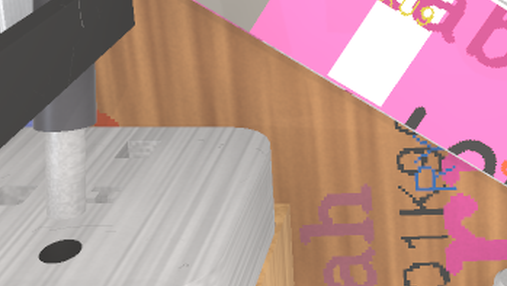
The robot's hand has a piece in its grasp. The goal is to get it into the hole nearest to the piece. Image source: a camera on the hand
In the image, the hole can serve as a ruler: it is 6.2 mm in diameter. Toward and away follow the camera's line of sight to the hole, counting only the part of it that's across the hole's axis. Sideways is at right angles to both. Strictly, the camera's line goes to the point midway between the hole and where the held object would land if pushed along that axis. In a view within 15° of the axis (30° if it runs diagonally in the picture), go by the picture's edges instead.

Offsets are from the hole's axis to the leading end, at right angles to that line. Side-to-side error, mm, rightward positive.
1.5 mm
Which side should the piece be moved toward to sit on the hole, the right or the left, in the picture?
left
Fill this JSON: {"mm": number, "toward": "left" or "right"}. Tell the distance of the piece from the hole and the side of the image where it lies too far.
{"mm": 1.5, "toward": "right"}
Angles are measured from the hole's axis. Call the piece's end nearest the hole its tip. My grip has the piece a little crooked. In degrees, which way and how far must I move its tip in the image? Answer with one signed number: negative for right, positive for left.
-6°
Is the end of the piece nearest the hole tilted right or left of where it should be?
left
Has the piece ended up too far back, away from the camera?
Yes
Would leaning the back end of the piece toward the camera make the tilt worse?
No
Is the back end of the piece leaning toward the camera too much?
No
